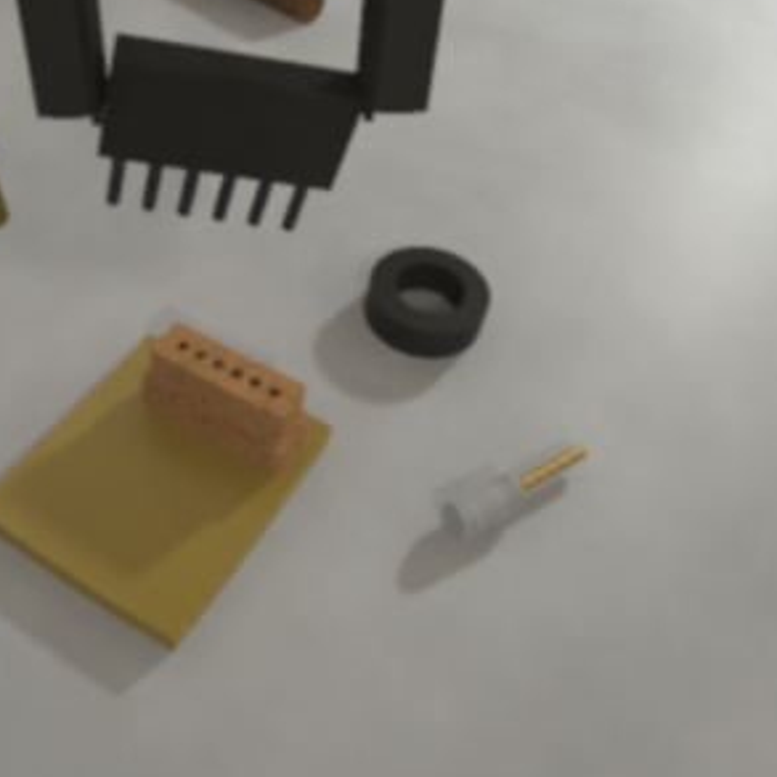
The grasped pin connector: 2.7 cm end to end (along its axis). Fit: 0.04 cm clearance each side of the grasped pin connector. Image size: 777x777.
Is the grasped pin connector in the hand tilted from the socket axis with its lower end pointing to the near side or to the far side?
far side
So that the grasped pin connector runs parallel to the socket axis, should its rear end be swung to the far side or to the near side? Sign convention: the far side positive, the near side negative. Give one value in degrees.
7
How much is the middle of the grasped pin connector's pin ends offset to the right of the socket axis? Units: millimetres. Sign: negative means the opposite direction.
-6.8
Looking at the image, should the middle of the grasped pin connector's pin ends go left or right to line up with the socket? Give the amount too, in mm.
6.8 mm right
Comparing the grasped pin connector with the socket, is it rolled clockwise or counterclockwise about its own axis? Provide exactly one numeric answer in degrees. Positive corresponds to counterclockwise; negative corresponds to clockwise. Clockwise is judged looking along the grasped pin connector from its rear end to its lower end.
33
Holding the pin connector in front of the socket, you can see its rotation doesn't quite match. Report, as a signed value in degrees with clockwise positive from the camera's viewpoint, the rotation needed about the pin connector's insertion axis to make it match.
+33 degrees
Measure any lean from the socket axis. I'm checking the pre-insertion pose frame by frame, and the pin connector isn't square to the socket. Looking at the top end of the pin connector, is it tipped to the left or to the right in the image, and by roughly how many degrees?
To the right, about 8°
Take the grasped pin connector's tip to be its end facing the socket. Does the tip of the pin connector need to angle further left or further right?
Further right
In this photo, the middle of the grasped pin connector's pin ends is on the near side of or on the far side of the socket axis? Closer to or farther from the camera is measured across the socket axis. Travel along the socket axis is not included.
near side
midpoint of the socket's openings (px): (227, 368)
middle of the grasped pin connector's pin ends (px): (201, 214)
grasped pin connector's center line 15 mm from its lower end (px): (221, 138)
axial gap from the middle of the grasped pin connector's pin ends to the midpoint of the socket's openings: 81.8 mm
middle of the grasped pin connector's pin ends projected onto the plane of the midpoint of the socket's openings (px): (184, 513)
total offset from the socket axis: 42.0 mm
